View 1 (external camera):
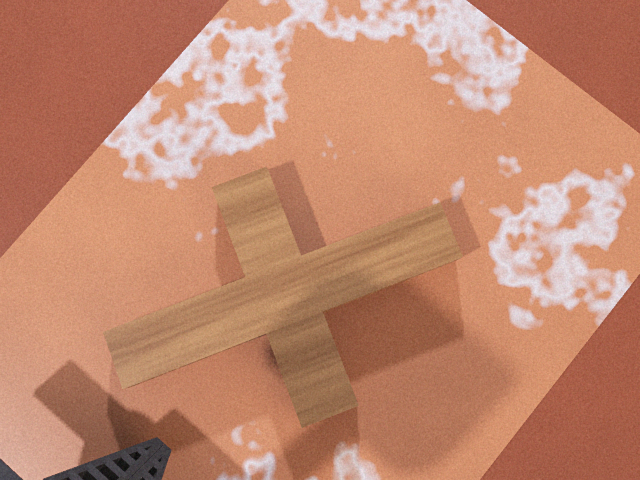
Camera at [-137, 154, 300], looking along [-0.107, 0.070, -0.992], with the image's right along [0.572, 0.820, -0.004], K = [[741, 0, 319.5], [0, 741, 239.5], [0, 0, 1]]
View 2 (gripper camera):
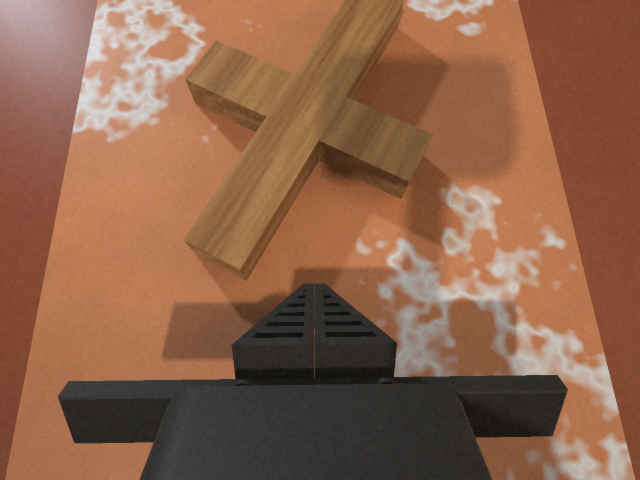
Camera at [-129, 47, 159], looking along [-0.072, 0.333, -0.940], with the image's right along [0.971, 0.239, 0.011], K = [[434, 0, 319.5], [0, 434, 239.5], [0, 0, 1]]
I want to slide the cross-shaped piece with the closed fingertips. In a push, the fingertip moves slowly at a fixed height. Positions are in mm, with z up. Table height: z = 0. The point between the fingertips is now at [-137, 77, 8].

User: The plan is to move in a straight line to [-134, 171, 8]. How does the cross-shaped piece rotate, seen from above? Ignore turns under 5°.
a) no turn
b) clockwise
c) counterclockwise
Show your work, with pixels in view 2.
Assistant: The push goes from [314, 302] to [376, 91].
In view 2, it goes mostly up.
The center of mass is at [306, 118].
The push's line passes right of the center of mass.
Pushing up, right of the center of mass, turns it counterclockwise.
Answer: c
